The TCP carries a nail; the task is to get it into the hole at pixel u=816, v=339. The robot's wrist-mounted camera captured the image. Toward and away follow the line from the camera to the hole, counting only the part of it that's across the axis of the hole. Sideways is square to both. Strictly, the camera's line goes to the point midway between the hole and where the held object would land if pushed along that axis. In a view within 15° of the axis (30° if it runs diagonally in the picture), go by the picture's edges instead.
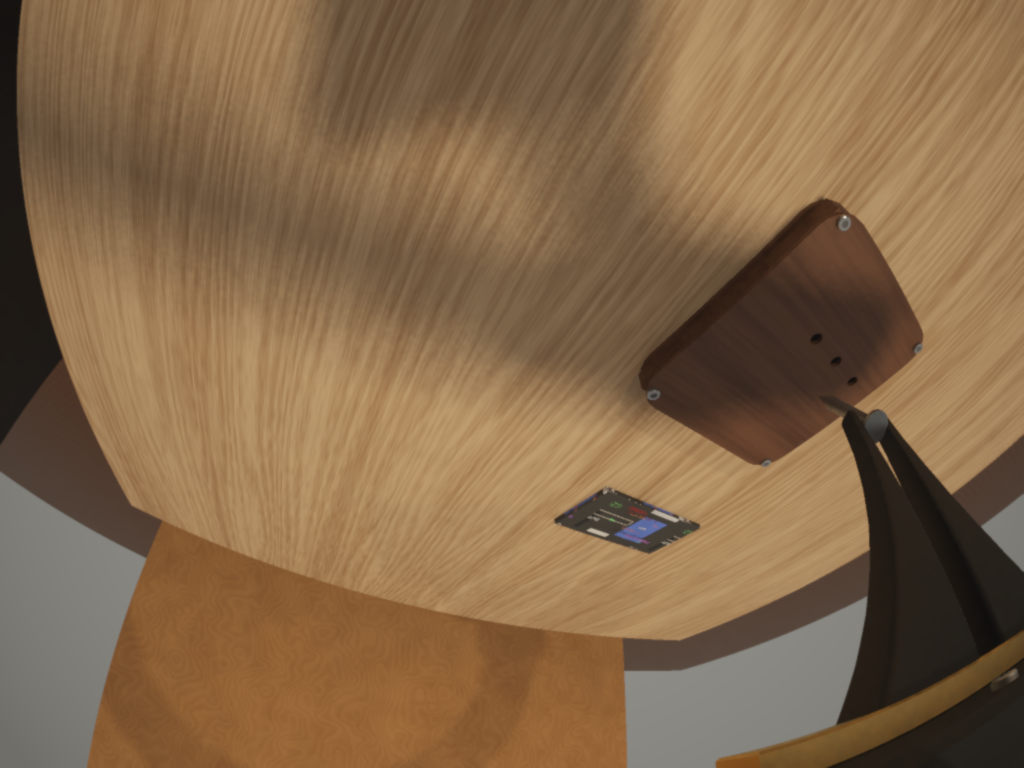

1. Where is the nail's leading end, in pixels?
(819, 396)
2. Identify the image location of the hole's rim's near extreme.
(814, 334)
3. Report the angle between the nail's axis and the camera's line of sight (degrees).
41 degrees
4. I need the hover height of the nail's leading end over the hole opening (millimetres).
27.2 mm
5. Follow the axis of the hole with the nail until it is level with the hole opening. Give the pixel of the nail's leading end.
(787, 338)
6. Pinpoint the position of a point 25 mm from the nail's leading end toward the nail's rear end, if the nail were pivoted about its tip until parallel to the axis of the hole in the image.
(852, 463)
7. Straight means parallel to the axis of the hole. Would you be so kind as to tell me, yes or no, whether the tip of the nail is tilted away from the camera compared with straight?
Yes
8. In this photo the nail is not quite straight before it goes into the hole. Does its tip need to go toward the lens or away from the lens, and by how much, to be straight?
Toward the lens, 20°
